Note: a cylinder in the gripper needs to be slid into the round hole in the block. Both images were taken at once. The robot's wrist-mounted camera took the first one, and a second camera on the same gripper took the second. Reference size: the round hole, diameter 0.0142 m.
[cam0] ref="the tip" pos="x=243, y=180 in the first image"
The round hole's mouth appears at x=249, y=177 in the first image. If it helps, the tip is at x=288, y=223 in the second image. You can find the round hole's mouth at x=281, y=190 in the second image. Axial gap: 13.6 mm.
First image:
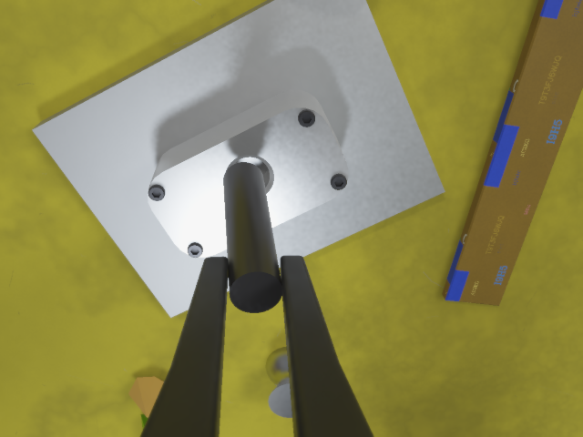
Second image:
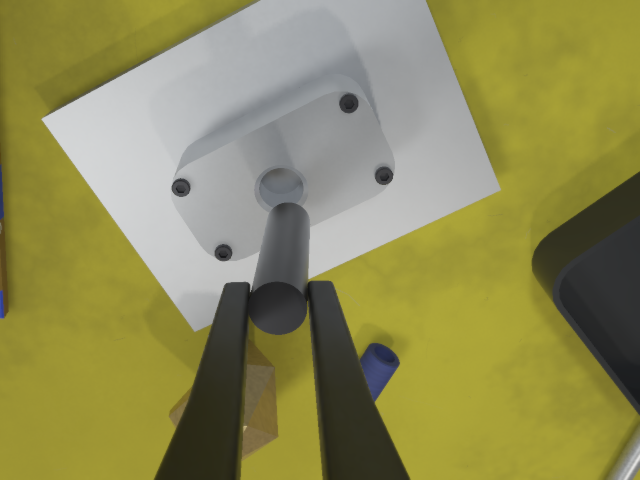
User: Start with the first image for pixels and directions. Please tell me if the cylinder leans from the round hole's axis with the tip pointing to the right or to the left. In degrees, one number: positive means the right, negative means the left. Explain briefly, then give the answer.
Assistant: Tip at x=243, y=180
50 mm back along its center line: x=254, y=274
If it were straight, that would be at x=241, y=258
The difference has a component of 12.7 px to the right
At about 3.96 px/mm, that's 12.7 / 3.96 = 3.2 mm
Its back end leans asin(3.2 / 50) = 4° that way, so its tip points to the left
So: -4
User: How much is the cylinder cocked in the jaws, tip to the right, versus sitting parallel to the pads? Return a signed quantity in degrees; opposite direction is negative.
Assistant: -4
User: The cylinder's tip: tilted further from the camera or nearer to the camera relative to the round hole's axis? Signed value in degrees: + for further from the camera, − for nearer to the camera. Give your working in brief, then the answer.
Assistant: If it were straight, the cylinder would be seen about 23° from end-on
It's seen about 29° from end-on
Its back end leans 29 - 23 = 6° further from the camera, so its tip points nearer to the camera
So: -6
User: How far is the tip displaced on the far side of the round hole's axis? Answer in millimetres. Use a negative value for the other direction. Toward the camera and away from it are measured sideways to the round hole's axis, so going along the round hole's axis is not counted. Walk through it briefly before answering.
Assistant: The first image: tip at x=243, y=180, round hole at x=249, y=177
The second image: tip at x=288, y=223, round hole at x=281, y=190
Let g be the gap along the axis, d the offset away from the first image's camera, and s the offset to the right in the first image
s ≈ -2.1 mm
In the first image it looks 0.8 mm out along the axis: 0.39 g + 0.92 d + 0.01 s = 0.8
In the second image it looks 9.8 mm out along the axis: 0.38 g - 0.92 d - 0.04 s = 9.8
Solving: g = 13.7 mm, d = -4.9 mm
So: -4.9
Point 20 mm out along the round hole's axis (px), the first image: x=249, y=202
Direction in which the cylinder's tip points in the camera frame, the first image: [-0.12, -0.54, 0.83]
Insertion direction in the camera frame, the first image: [-0.06, -0.45, 0.89]
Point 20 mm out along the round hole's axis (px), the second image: x=282, y=216
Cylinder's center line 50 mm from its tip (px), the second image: x=279, y=294
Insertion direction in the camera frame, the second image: [-0.06, -0.45, 0.89]
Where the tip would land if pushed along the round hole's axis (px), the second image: x=287, y=204
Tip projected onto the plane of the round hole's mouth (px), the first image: x=243, y=164
